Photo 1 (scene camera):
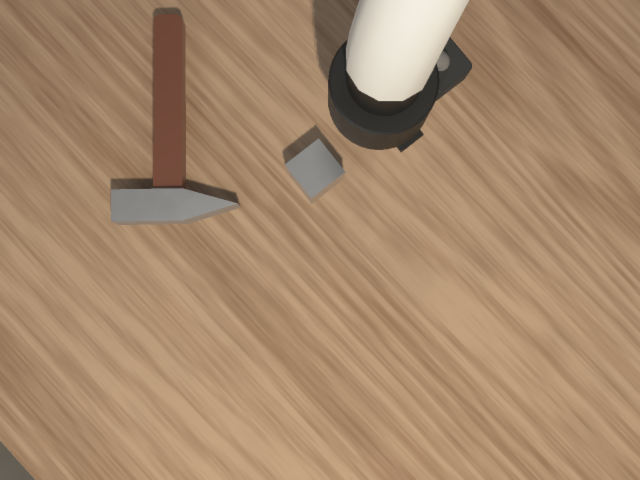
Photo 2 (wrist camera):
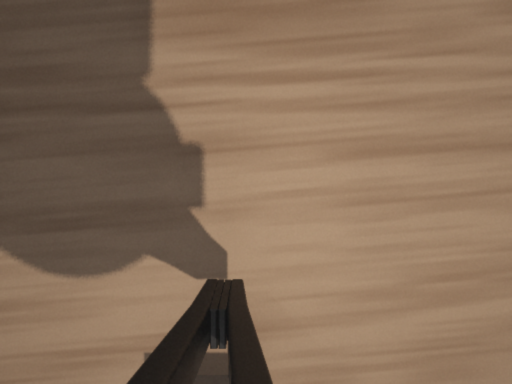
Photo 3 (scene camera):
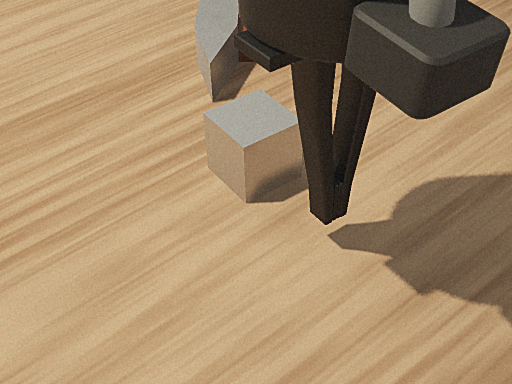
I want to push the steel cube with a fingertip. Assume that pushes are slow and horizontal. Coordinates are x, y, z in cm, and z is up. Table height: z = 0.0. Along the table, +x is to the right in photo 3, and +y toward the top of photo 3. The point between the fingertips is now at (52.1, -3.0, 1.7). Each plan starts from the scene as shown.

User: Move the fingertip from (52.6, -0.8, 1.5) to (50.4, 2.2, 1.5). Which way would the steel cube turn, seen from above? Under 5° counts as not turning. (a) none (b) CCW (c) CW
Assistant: b

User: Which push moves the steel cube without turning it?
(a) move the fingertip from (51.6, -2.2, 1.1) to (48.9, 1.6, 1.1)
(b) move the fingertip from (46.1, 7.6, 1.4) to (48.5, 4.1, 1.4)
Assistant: (a)

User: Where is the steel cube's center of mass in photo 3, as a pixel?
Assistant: (253, 145)

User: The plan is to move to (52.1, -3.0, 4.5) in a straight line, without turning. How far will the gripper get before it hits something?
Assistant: All the way

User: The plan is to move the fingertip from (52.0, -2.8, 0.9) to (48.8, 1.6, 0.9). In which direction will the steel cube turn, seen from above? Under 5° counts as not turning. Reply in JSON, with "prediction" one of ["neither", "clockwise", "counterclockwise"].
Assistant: {"prediction": "neither"}

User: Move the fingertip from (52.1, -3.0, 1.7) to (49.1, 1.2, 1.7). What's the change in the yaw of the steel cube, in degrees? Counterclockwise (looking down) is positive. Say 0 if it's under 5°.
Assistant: 0
